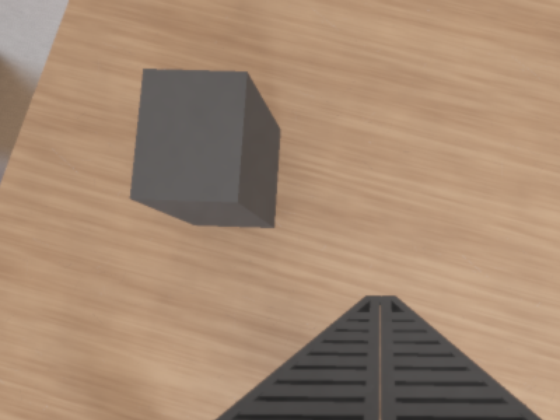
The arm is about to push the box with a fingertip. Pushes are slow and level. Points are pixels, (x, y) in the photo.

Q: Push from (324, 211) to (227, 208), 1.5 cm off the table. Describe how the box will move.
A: It slides, and turns clockwise by about 40° (seen from above).
